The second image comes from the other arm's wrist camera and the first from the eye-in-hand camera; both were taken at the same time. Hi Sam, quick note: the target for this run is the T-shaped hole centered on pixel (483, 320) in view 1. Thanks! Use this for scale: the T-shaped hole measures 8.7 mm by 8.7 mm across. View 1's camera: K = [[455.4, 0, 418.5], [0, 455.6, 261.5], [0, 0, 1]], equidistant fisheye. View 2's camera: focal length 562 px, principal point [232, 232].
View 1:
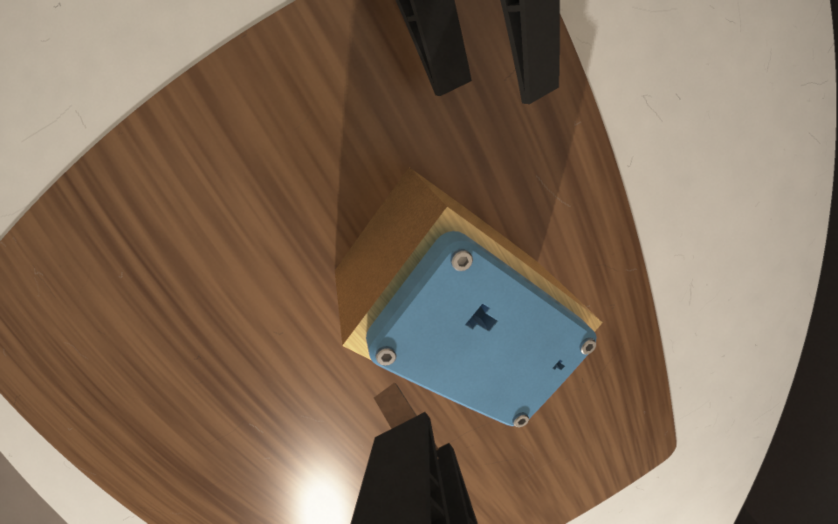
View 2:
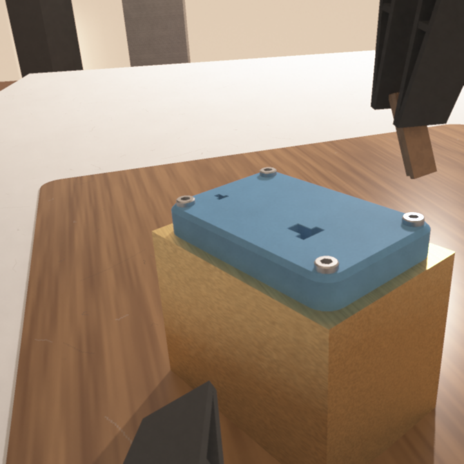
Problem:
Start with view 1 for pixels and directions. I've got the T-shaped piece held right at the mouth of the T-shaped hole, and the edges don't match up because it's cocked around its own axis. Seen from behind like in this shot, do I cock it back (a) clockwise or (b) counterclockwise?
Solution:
b
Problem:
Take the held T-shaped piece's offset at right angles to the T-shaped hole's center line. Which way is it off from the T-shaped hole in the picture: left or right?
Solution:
Left
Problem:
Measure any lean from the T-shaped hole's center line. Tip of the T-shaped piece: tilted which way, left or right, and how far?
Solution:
11.2° to the left
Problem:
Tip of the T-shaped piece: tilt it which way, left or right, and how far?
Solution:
11.2° to the right
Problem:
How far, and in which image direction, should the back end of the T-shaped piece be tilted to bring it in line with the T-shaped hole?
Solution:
11.2° to the left
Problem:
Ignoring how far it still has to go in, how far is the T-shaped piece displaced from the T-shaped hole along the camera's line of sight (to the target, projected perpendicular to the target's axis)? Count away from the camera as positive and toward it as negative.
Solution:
+2.6 mm
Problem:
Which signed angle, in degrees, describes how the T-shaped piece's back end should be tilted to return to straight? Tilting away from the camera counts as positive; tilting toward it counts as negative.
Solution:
-15.0°
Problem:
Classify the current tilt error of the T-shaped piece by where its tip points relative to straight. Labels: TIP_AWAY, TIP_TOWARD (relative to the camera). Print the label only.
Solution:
TIP_TOWARD
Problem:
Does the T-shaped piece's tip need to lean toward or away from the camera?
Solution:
It needs to lean away from the camera.
